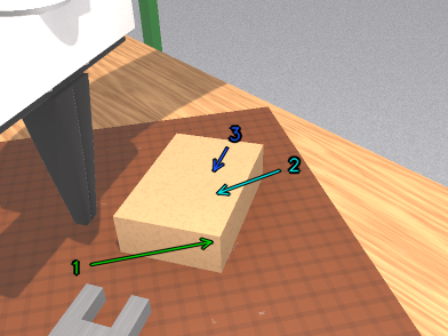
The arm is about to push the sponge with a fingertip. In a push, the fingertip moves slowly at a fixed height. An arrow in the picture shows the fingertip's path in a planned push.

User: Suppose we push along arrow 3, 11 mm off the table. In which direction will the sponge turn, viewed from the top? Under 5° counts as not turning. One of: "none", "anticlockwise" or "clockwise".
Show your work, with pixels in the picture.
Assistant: The push goes from (227, 148) to (214, 170).
In the picture, it goes mostly down.
The center of mass is at (196, 194).
The push's line passes through the center of mass.
Pushing down, through the center of mass, slides it with almost no turn.
Answer: none
